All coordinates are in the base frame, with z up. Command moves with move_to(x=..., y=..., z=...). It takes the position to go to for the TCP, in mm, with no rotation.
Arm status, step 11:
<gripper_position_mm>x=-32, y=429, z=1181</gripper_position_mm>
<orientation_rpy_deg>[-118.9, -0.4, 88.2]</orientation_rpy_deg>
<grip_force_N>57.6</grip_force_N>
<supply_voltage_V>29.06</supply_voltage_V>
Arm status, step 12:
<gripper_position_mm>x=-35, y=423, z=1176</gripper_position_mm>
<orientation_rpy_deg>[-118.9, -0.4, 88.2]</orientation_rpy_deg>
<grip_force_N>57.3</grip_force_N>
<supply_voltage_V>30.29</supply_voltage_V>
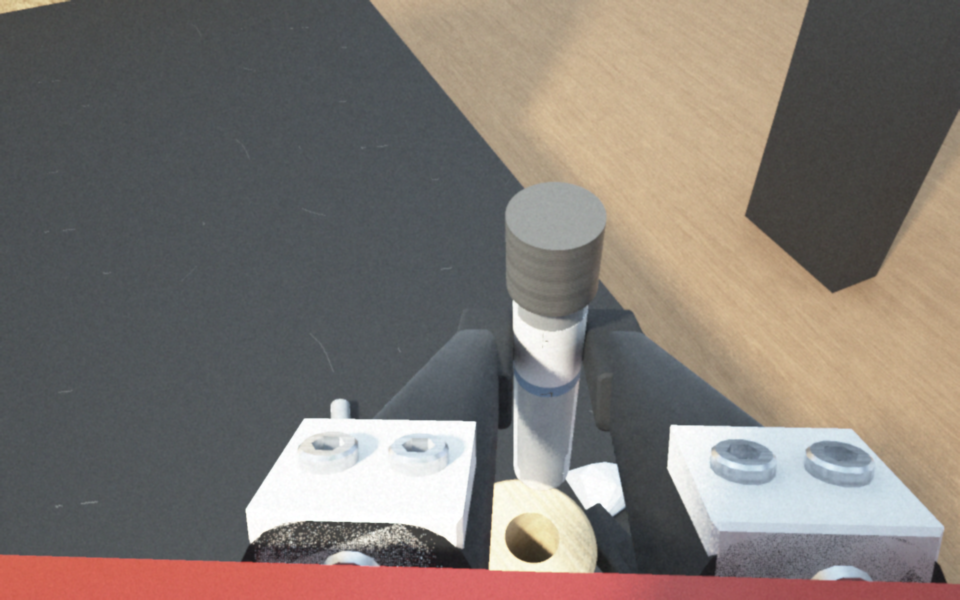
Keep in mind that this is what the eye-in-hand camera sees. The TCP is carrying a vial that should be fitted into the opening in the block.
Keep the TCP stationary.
move_to(x=-35, y=423, z=1176)
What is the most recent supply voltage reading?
30.29 V
